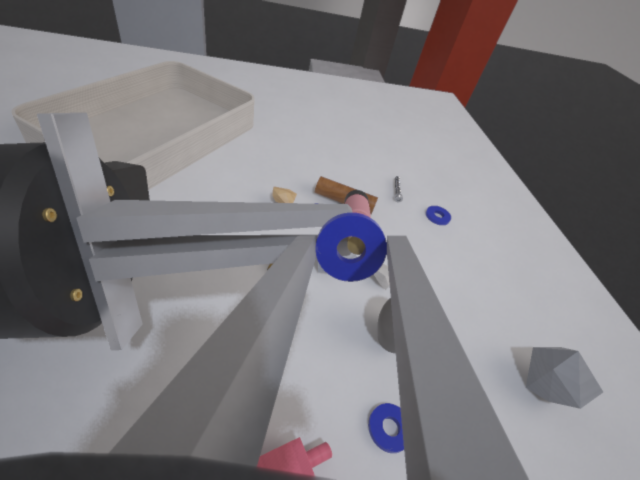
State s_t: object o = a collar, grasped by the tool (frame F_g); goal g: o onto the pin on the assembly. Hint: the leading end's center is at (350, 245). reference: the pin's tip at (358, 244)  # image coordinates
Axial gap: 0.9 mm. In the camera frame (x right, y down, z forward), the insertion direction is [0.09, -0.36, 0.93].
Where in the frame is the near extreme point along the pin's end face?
(358, 234)
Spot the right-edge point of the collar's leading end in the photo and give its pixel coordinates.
(385, 244)
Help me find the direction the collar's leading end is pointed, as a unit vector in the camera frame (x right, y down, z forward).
[0.03, -0.36, 0.93]
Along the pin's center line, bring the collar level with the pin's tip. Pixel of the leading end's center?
(350, 244)
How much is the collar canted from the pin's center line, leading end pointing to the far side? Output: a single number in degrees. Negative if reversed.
0
